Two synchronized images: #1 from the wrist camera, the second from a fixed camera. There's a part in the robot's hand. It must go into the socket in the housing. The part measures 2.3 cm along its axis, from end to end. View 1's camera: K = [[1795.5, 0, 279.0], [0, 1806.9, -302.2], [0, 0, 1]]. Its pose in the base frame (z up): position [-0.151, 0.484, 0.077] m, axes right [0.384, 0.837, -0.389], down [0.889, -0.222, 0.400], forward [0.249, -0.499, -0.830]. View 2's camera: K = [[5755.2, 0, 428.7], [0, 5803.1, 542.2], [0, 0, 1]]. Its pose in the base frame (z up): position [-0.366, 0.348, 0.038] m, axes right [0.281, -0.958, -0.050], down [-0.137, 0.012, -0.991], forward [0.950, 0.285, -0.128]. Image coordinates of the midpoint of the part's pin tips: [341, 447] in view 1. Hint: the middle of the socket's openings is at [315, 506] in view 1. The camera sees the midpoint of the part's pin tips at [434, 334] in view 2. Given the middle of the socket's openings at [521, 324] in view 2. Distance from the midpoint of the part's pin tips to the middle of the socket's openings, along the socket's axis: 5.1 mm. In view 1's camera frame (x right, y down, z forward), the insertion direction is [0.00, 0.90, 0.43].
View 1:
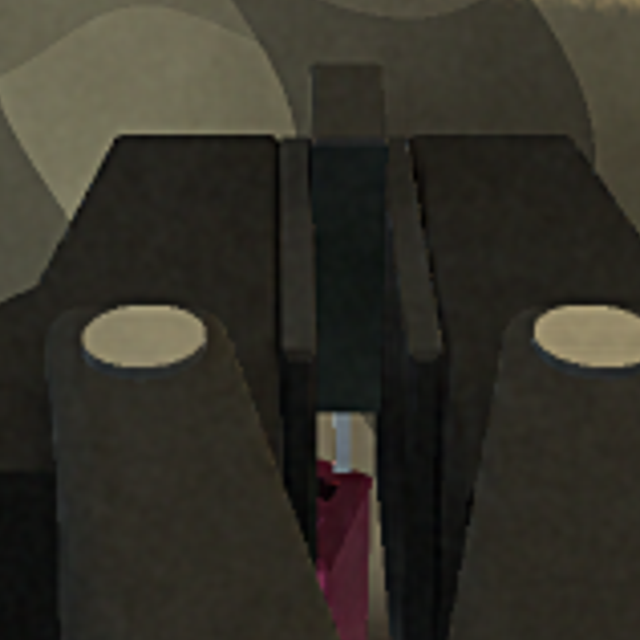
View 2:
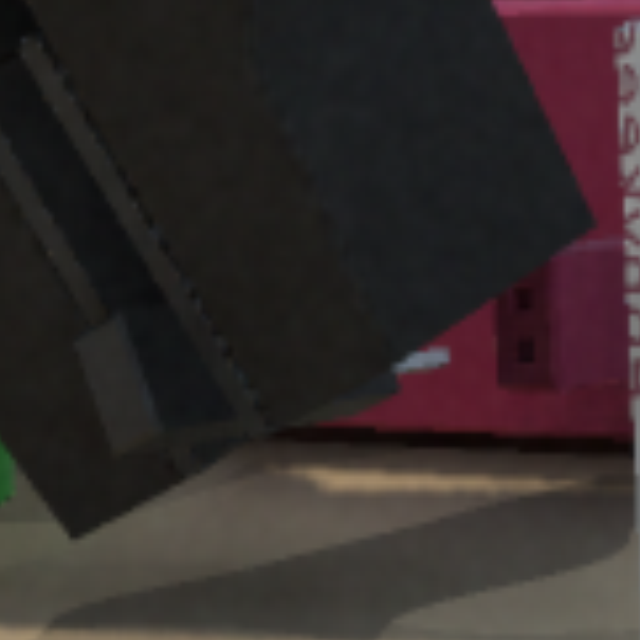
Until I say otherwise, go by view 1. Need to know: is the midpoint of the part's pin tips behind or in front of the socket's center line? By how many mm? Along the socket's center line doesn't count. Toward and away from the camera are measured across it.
in front, 0.5 mm
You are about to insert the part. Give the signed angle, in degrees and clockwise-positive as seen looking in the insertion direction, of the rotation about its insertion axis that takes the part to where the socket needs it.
+23°
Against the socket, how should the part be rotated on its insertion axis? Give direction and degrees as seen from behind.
Clockwise 23°
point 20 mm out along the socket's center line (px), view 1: [318, 224]
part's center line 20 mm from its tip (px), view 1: [347, 151]
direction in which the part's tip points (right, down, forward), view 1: [0.00, 0.90, 0.43]
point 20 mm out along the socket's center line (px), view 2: [254, 366]
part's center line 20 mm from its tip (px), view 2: [159, 377]
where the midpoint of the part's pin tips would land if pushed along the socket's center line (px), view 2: [500, 323]
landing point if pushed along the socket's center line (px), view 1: [339, 514]
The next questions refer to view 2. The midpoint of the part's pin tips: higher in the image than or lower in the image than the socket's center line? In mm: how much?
higher, 0.2 mm
